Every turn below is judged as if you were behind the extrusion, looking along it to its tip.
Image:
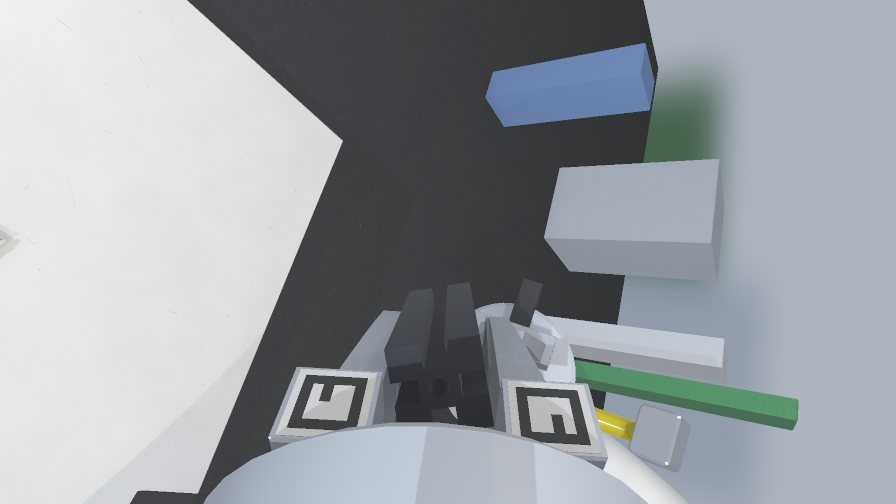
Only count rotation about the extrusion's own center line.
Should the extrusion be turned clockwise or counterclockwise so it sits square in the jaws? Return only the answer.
clockwise

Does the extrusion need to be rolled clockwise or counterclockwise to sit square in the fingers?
clockwise
